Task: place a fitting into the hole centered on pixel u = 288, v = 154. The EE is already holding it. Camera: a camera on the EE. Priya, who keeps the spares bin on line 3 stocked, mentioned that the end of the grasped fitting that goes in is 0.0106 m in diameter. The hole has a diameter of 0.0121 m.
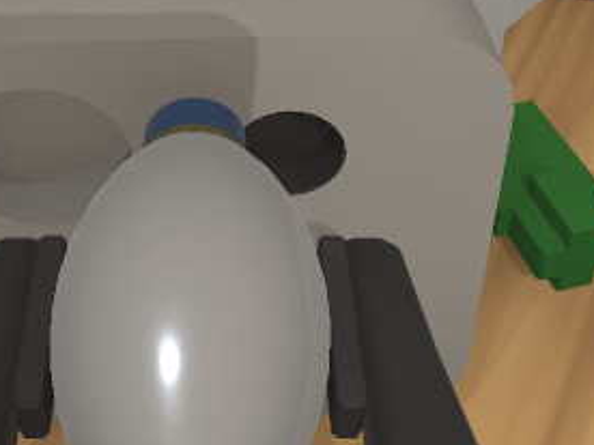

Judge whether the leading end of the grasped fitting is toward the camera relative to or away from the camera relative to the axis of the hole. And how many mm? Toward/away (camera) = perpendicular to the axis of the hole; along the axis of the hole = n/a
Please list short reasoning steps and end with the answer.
Leading end at (195, 134), hole at (288, 154)
Gap along the axis ≈ 2.1 mm
Pushed straight in, it lands at (195, 120)
Its miss has a component of 37.5 px toward the camera
Scale that way ≈ 6.86 px/mm
Offset = 37.5 / 6.86 = 5.5 mm
Answer: Toward, 5.5 mm
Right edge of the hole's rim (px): (343, 152)
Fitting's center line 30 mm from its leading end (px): (188, 413)
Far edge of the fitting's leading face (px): (197, 168)
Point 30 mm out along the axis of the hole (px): (316, 425)
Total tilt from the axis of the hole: 0°
